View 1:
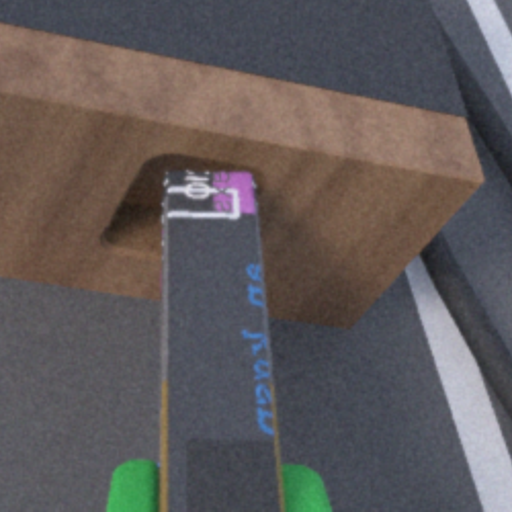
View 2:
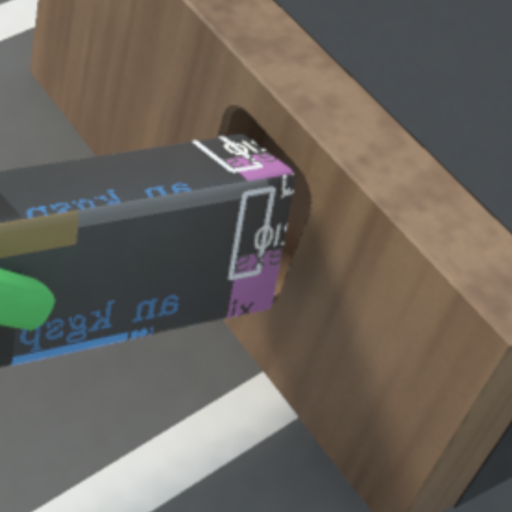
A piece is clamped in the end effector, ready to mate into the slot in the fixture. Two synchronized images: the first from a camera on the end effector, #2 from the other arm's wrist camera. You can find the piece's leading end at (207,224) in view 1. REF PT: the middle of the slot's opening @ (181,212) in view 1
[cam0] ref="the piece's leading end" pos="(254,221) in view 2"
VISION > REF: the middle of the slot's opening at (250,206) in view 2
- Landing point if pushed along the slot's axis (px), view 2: (267,215)

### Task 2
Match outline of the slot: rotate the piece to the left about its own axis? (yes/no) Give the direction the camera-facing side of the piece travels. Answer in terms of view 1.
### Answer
No

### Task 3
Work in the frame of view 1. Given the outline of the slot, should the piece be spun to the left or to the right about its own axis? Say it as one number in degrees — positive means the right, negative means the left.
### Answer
18
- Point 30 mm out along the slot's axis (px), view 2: (78,275)
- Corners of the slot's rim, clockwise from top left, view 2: (231,99), (313,189), (269,309), (197,221)

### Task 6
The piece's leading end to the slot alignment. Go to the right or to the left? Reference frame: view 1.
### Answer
Left

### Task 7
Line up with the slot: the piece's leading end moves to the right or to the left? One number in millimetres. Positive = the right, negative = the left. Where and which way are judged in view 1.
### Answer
-4
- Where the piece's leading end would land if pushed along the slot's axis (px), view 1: (205,210)
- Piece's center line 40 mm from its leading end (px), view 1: (216,483)
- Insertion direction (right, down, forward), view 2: [0.89, -0.30, 0.36]
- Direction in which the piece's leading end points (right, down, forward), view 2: [0.91, -0.12, 0.39]
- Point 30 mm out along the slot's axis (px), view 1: (193,410)
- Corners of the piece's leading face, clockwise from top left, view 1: (163,170), (256,172), (247,275), (161,272)

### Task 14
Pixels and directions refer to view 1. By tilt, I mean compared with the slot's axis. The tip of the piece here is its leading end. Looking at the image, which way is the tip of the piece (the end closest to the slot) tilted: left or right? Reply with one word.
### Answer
right

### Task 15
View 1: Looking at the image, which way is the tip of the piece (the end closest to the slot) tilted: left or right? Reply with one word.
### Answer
right
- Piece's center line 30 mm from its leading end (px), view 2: (72,255)

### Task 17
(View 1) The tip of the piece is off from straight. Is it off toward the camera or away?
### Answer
away

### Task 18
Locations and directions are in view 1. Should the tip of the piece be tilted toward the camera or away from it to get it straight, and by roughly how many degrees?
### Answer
Toward the camera, 10°
